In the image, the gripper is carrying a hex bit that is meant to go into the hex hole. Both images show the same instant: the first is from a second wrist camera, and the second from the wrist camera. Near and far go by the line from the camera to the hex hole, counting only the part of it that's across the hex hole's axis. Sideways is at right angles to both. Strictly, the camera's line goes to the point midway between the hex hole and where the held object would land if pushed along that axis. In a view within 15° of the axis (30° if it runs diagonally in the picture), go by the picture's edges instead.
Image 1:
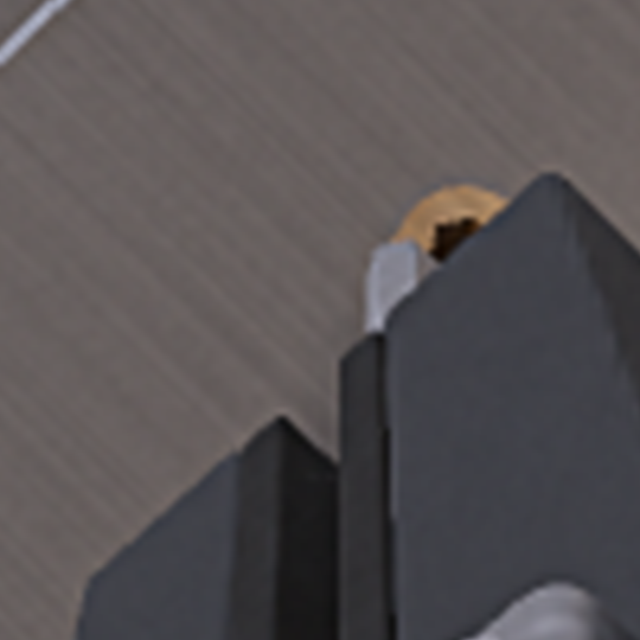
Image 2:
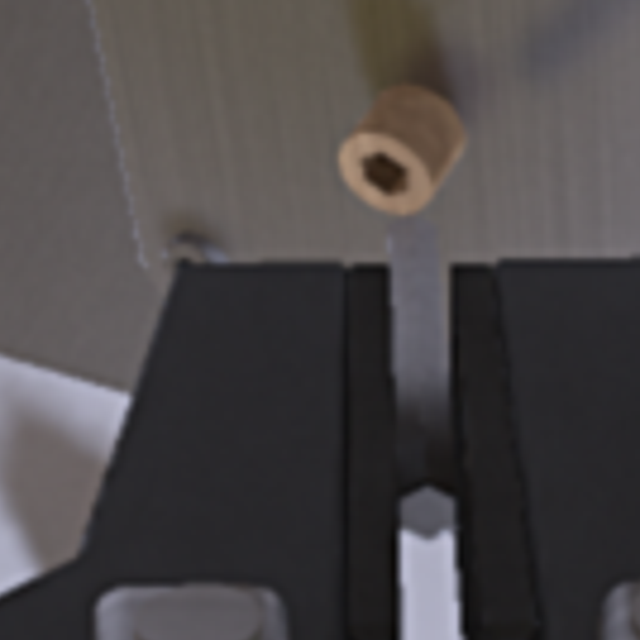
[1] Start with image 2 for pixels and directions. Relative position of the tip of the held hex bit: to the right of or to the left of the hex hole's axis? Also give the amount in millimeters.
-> 3 mm right

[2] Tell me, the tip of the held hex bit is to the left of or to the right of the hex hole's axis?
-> right

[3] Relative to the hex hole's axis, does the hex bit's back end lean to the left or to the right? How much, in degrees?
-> 13° right

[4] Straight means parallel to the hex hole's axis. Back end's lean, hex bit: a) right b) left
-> a

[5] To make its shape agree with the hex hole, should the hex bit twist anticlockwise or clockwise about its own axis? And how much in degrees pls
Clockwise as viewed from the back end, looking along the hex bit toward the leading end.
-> 0°

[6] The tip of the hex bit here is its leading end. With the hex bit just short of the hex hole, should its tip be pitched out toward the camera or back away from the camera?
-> Out toward the camera

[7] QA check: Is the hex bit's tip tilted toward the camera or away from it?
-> The tip is tilted 32° away from the camera.
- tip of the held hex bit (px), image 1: [403, 271]
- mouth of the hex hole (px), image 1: [465, 253]
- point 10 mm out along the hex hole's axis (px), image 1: [494, 202]
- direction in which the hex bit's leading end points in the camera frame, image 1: [0.01, -0.35, 0.94]
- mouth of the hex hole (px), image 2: [385, 174]
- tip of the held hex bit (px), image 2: [411, 237]
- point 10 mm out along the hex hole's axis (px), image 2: [309, 280]
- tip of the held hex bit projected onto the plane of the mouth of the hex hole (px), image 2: [436, 200]
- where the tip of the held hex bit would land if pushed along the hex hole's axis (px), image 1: [395, 287]
